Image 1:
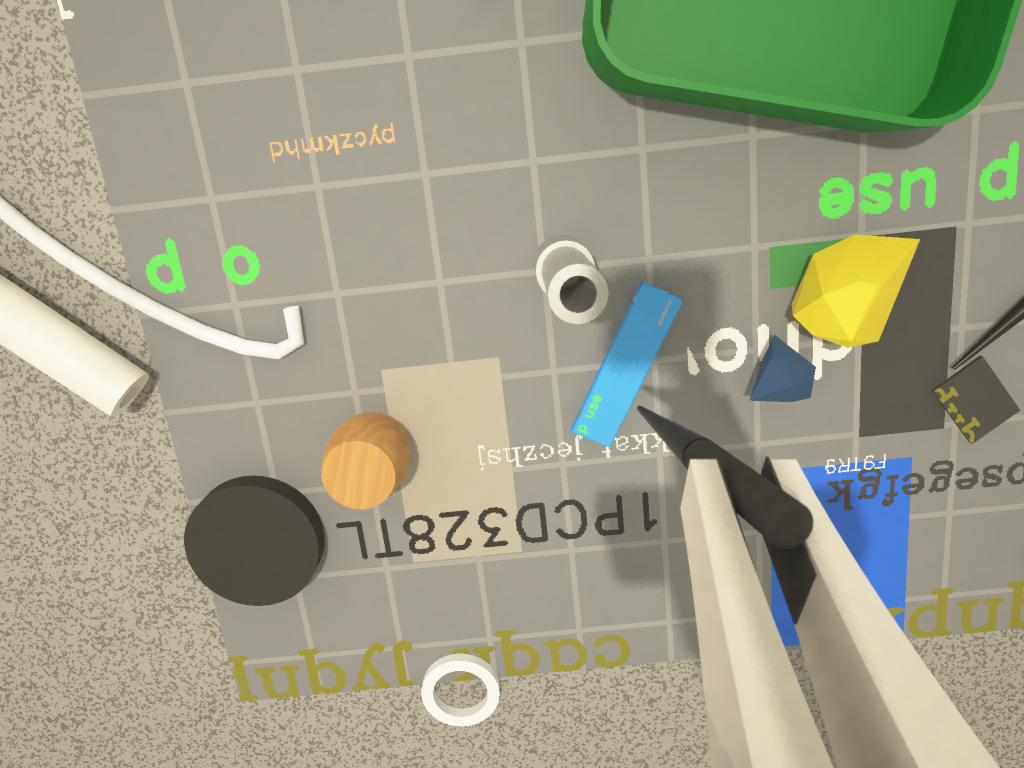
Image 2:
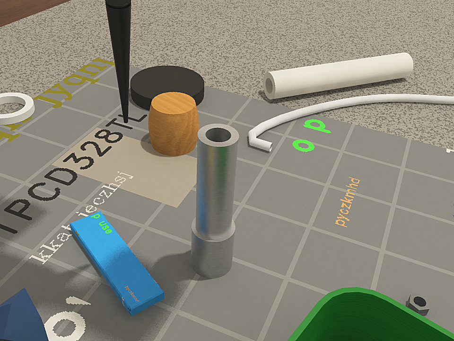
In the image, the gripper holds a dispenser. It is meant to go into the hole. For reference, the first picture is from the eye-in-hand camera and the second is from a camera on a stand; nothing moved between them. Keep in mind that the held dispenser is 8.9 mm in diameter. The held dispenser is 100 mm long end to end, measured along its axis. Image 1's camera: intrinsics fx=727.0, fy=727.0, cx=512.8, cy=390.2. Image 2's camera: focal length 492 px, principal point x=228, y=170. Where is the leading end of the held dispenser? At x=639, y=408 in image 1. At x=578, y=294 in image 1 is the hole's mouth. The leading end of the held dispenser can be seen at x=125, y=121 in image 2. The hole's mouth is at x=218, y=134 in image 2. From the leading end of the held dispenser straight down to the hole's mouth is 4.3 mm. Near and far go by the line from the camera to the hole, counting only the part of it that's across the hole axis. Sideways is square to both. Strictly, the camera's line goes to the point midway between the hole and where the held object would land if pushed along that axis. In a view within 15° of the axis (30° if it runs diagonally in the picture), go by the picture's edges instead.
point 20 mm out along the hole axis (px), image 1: x=584, y=305
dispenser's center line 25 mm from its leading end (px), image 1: x=663, y=427
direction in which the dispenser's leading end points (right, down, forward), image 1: [-0.10, -0.18, 0.98]
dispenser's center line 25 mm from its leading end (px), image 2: x=122, y=73
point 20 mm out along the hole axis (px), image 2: x=220, y=94
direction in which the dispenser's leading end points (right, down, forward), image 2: [-0.10, 0.70, 0.71]
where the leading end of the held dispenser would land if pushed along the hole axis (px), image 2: x=126, y=130
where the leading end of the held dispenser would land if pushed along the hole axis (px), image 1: x=637, y=404
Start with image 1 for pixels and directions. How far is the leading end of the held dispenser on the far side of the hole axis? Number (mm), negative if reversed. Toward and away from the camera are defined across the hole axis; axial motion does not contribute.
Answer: 40
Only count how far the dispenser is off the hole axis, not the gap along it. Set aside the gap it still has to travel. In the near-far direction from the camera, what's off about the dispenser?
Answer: It's too far from the camera.
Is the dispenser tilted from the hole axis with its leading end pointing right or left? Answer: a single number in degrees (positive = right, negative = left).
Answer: -8
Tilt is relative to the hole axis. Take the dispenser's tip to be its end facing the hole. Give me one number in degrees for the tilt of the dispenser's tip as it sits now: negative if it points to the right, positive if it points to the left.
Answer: +8°
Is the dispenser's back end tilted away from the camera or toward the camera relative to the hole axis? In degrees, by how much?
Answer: toward, 3 degrees
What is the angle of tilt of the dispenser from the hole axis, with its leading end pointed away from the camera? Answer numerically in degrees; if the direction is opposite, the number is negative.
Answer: 3
